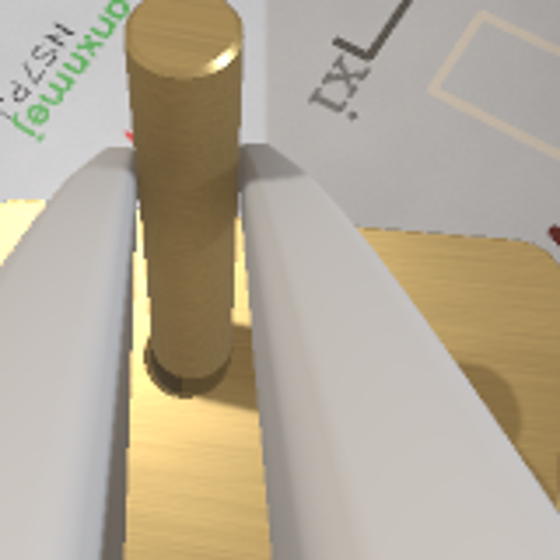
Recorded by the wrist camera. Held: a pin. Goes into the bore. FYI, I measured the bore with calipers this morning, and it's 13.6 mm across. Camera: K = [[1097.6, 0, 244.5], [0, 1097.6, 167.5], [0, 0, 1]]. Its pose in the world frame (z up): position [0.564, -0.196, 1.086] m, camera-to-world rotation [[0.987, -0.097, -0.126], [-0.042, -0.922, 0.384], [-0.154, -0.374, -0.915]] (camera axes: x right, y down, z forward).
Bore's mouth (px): (187, 353)
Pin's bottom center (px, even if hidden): (192, 343)
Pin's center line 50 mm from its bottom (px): (187, 172)
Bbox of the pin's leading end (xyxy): [157, 312, 227, 375]
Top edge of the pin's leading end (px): (193, 312)
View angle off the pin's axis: 26 degrees
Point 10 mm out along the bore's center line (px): (175, 340)
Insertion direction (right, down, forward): [0.15, 0.37, 0.91]
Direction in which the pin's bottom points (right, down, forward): [-0.03, 0.58, 0.81]
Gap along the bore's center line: 4.5 mm
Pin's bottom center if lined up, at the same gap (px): (182, 347)

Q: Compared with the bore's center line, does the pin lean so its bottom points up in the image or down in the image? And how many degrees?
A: Down, 13 degrees

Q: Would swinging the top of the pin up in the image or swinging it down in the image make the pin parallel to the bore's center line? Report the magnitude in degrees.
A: Down, 13 degrees

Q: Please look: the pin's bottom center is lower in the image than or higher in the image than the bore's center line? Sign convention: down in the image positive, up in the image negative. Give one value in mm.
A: -0.6

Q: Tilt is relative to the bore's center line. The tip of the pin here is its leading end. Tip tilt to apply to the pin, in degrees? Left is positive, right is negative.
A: -10°

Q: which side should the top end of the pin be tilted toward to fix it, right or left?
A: left

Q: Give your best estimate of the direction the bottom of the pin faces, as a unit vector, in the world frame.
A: [-0.19, -0.22, -0.96]

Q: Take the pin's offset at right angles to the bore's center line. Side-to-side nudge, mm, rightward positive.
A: -1.7 mm

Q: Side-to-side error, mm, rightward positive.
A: 1.7 mm

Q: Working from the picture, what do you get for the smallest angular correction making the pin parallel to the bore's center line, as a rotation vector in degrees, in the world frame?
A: [13, -11, 0]

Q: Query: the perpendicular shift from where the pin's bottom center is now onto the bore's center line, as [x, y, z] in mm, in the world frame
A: [-1.8, -0.6, 0.0]
